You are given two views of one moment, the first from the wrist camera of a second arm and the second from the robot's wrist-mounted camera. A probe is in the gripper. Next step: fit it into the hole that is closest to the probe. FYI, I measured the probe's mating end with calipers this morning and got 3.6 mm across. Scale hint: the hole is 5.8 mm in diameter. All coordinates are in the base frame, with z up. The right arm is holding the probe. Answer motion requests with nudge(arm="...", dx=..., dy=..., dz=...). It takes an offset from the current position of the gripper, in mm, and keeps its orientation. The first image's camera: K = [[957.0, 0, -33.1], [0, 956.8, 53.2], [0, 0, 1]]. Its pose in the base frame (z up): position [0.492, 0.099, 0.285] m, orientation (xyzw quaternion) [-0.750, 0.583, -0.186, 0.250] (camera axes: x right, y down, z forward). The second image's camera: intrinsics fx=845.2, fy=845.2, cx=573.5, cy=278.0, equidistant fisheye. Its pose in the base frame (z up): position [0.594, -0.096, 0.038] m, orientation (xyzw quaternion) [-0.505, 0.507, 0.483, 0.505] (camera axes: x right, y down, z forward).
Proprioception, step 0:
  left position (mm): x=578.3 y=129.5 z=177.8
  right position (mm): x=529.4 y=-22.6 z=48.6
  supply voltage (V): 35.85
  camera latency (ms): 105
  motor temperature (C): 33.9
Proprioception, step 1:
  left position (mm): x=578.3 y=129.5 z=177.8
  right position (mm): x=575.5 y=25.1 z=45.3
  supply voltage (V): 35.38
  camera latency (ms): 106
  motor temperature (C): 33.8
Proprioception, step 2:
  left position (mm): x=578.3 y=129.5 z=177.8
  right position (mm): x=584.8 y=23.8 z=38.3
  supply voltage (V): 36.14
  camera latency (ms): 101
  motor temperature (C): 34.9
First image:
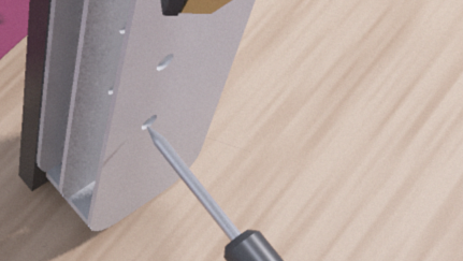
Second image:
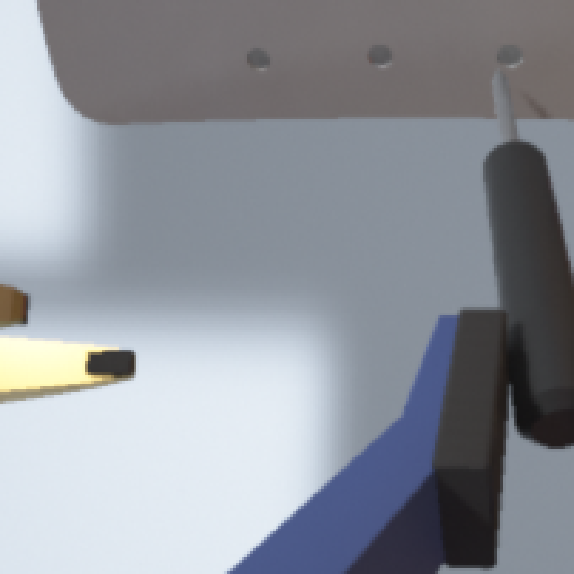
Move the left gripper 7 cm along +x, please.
nudge(arm="left", dx=70.0, dy=0.0, dz=0.0)
